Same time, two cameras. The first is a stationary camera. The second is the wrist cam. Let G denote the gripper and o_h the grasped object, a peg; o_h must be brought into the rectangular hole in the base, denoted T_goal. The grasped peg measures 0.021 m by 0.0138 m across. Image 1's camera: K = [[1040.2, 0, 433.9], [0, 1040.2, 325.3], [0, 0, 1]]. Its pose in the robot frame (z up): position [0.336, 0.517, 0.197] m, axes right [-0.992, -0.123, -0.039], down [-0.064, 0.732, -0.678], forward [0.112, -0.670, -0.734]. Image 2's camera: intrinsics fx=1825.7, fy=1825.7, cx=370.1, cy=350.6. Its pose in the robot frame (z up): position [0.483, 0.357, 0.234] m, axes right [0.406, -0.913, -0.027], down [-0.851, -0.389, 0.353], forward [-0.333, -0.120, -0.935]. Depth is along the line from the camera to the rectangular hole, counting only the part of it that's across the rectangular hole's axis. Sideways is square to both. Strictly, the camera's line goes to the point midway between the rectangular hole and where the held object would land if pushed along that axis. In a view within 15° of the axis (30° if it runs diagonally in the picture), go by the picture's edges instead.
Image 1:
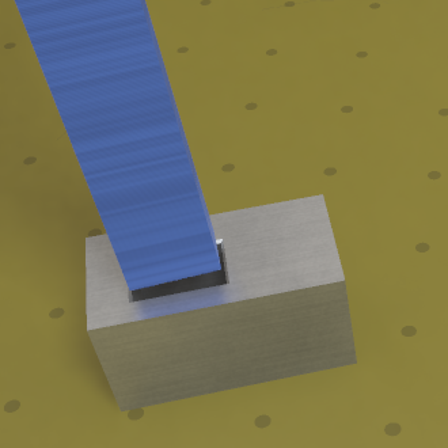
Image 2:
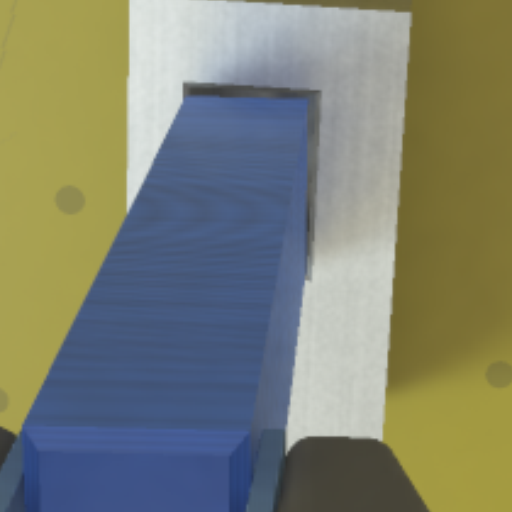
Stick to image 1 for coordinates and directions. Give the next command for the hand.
It's lined up and straight, so slide it straight in.
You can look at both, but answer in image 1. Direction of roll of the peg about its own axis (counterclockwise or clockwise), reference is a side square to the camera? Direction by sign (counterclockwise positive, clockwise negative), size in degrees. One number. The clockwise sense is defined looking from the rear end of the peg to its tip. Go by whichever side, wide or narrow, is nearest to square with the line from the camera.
-6.7
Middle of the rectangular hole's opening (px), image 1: (177, 269)
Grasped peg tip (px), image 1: (174, 264)
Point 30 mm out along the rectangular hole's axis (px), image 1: (146, 168)
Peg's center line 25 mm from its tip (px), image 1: (145, 179)
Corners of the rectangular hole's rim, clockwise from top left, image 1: (129, 258), (220, 241), (226, 282), (131, 300)
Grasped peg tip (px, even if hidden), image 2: (247, 185)
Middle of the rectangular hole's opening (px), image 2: (248, 183)
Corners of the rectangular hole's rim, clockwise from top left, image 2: (188, 87), (315, 95), (306, 275), (184, 267)
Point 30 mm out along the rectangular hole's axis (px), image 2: (222, 262)
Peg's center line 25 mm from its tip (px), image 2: (231, 244)
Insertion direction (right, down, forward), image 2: [0.03, -0.35, 0.94]
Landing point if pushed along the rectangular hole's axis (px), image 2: (248, 181)
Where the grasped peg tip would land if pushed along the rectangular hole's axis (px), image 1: (176, 270)
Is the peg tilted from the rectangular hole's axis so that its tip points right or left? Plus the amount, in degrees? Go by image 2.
0.9° left
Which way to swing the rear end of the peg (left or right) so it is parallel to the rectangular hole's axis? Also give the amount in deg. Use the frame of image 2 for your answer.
0.9° left
